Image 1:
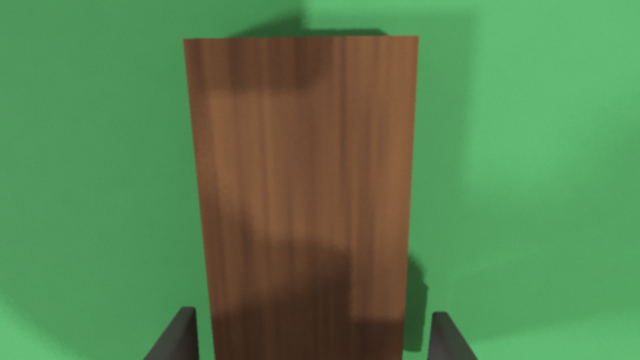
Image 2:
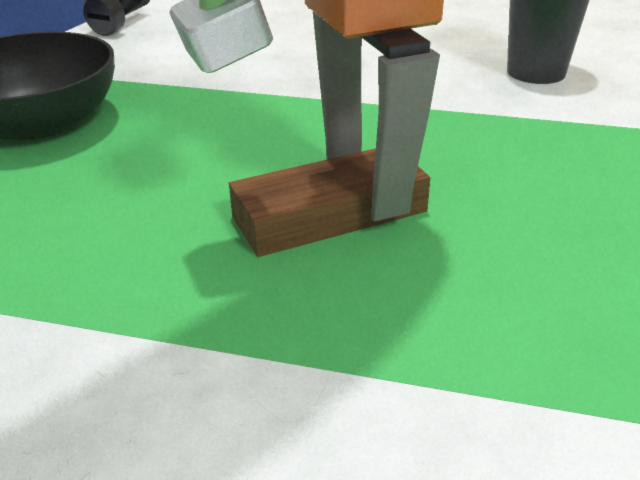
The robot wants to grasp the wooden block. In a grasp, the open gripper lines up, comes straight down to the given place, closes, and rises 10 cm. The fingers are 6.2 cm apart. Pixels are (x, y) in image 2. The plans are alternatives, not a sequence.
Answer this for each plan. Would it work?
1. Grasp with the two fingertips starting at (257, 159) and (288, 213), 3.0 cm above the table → No.
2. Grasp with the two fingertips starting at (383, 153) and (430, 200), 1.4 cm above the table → Yes.
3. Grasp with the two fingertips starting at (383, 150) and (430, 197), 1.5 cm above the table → Yes.
